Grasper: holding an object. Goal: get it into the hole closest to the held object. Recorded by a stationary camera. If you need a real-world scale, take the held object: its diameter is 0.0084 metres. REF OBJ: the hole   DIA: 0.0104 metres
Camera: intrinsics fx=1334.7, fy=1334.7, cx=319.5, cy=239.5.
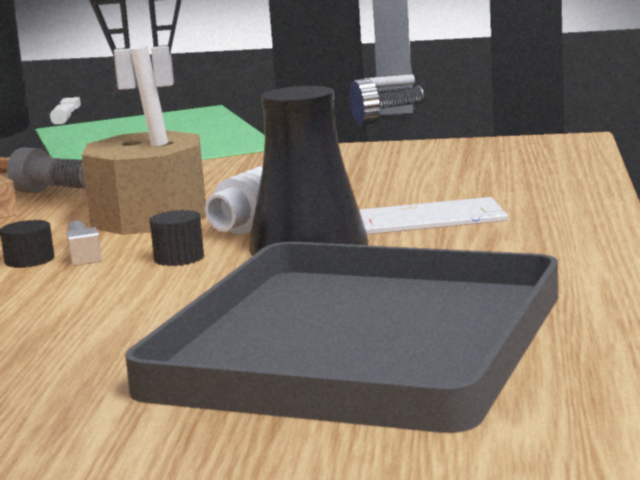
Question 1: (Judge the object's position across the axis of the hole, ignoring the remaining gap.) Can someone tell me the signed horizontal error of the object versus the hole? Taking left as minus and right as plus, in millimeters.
-1.9 mm
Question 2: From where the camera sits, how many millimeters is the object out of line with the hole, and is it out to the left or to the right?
1.9 mm, to the left
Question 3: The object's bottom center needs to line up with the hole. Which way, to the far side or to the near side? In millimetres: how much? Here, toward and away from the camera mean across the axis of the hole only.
Hard to tell from this view: probably between 2.0 mm to the far side and 13.0 mm to the far side. I'd look again from closer, or from another side.
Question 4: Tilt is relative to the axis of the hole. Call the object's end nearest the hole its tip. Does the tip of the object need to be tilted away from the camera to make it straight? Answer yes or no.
no
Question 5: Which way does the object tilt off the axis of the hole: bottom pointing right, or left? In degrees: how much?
6 degrees right
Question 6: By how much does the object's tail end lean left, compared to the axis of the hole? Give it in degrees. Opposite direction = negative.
6
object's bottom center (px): [159, 143]
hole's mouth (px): [163, 143]
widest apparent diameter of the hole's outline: 21 px
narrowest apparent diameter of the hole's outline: 4 px
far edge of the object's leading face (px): [159, 140]
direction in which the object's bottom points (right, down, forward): [0.16, 0.91, 0.37]
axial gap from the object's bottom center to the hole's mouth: 1.3 mm
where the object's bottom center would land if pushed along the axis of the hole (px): [159, 145]
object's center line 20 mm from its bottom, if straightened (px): [155, 103]
